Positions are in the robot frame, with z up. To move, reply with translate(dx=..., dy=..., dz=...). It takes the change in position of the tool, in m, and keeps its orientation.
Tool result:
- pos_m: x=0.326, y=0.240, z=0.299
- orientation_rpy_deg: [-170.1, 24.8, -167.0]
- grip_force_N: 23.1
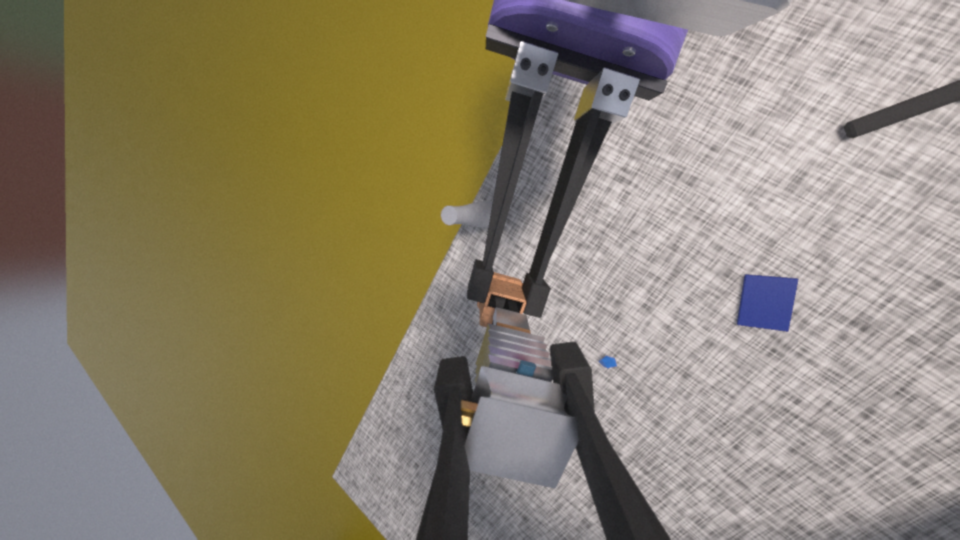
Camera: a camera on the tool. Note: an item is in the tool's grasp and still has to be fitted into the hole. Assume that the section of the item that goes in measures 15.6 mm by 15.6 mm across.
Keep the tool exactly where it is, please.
translate(dx=0.000, dy=0.000, dz=0.000)
